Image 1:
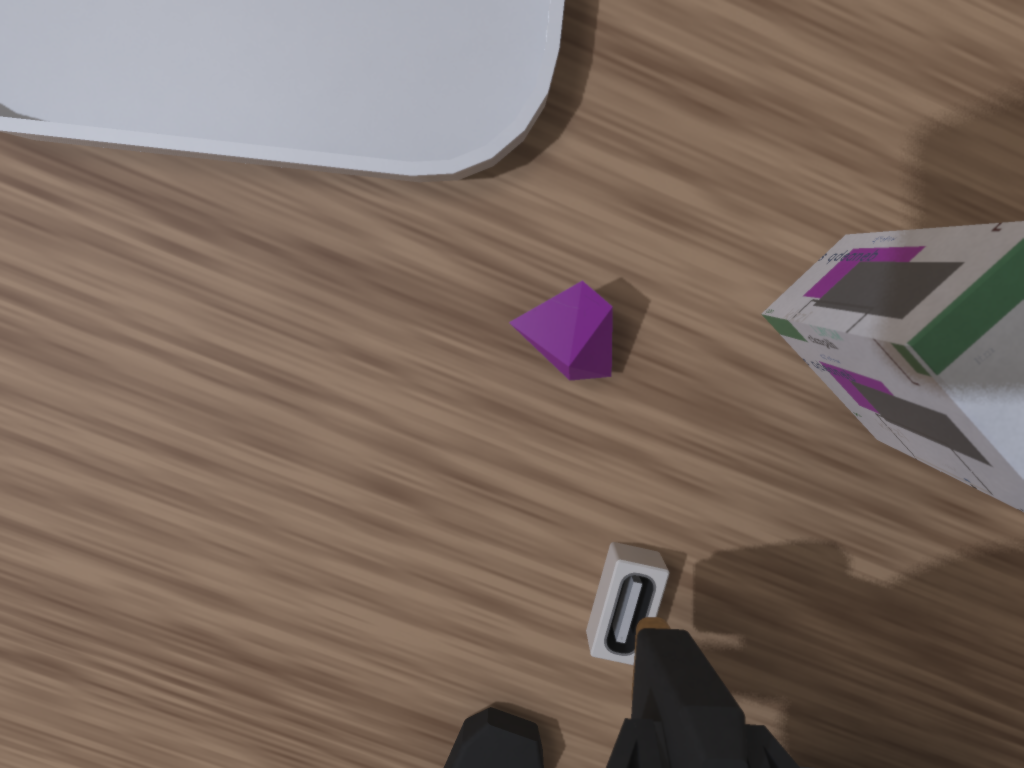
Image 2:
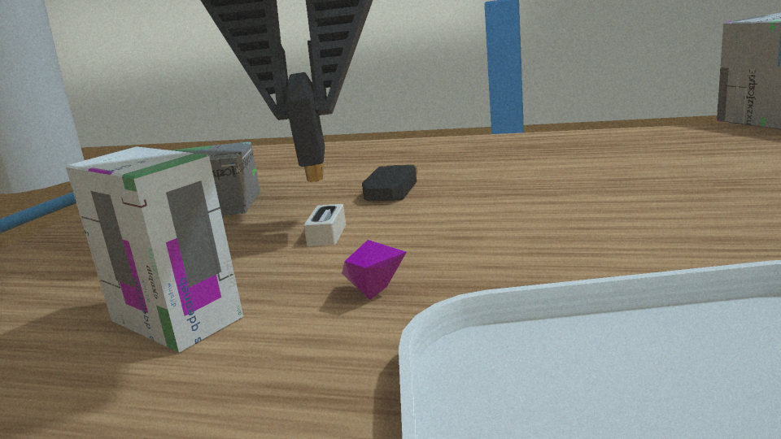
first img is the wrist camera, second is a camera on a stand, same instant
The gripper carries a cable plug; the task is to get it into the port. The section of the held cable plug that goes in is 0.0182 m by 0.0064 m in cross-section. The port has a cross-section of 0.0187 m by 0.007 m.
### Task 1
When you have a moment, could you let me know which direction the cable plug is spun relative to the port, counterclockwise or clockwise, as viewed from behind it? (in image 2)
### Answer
Counterclockwise

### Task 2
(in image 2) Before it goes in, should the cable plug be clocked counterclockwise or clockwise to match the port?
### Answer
clockwise

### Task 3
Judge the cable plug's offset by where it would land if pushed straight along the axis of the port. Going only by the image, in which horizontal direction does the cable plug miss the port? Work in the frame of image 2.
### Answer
Leftward

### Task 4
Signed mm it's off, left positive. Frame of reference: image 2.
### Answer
0.8 mm

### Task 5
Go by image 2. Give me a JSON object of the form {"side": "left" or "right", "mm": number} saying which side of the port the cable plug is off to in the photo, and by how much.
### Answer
{"side": "left", "mm": 0.8}

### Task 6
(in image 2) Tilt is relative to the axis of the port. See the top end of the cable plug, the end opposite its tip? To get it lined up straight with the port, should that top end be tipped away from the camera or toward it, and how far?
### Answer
Away from the camera, 7 degrees.

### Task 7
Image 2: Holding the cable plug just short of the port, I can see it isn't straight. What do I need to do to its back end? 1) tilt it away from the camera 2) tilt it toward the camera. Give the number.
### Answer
1

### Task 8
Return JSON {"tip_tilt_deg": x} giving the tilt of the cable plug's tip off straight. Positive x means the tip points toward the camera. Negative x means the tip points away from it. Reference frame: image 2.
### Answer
{"tip_tilt_deg": -7}

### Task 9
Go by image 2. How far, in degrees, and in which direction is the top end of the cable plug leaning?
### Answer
2° to the left

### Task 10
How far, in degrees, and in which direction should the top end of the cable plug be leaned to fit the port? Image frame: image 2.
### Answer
2° to the right
